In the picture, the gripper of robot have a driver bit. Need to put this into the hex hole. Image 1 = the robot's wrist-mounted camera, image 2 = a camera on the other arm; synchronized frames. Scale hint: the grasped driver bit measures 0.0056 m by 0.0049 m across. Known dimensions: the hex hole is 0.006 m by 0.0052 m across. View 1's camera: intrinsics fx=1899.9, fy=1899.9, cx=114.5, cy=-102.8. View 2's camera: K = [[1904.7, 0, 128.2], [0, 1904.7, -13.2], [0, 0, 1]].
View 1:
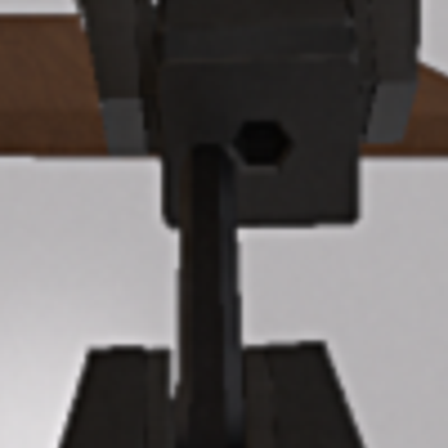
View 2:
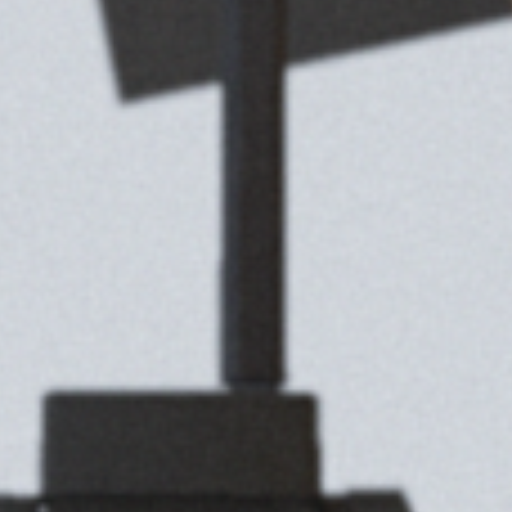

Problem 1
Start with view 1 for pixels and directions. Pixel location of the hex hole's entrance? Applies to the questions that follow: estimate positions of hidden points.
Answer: x=260, y=145

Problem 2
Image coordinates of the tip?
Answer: x=207, y=164

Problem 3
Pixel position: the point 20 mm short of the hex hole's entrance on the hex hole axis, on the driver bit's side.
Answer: x=269, y=243

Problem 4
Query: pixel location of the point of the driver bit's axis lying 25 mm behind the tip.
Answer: x=208, y=284

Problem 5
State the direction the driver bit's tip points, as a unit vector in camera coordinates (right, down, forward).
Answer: [0.04, -0.30, 0.95]

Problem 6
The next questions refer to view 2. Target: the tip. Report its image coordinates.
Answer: x=253, y=387

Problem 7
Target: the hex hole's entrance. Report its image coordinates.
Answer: x=183, y=420

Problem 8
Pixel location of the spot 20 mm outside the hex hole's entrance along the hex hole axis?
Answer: x=184, y=180

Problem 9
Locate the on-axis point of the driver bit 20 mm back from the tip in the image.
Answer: x=253, y=148

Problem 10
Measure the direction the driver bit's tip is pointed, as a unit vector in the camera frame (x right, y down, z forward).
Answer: [-0.03, 0.91, -0.41]

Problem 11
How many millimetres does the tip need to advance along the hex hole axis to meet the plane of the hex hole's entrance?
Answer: 2.7 mm

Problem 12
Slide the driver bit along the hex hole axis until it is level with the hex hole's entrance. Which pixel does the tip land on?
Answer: x=253, y=422

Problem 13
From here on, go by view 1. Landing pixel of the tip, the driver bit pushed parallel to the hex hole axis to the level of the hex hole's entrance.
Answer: x=207, y=151

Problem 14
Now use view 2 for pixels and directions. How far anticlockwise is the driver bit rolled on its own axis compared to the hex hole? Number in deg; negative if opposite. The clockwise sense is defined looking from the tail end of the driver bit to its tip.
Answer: 4.6

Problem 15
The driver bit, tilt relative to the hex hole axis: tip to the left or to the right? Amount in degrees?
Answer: left, 0.7 degrees
